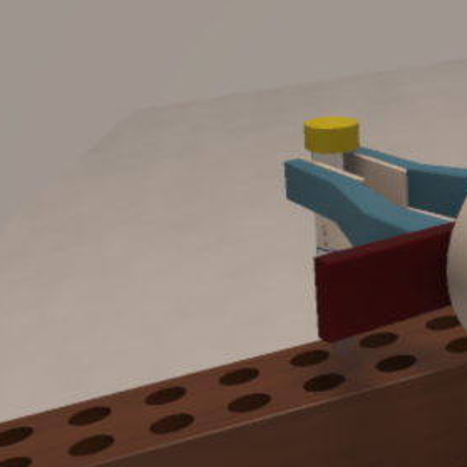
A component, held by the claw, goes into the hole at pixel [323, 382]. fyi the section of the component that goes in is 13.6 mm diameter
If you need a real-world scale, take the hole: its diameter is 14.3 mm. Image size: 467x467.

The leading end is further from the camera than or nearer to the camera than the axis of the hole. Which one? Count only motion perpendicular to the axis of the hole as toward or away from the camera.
Further
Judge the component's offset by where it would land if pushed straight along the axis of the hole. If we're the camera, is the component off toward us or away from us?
away from us
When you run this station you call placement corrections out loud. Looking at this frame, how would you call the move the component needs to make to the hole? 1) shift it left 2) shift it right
1
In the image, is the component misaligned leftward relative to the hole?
No
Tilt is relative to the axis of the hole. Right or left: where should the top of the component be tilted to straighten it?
left
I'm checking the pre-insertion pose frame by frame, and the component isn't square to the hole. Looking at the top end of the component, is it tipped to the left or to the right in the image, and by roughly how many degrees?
To the right, about 8°
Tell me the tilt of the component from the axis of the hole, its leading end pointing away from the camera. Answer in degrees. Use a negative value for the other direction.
3
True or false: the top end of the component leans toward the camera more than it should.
True
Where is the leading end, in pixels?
(343, 356)
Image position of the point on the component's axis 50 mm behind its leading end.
(335, 214)
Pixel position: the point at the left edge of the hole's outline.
(302, 387)
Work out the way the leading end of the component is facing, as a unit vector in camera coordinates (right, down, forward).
[-0.01, 0.93, 0.36]
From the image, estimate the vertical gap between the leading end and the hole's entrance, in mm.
6 mm
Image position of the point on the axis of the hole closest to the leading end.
(320, 366)
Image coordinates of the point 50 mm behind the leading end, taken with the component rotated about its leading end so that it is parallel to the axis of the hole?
(313, 214)
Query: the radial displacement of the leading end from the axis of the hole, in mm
9 mm
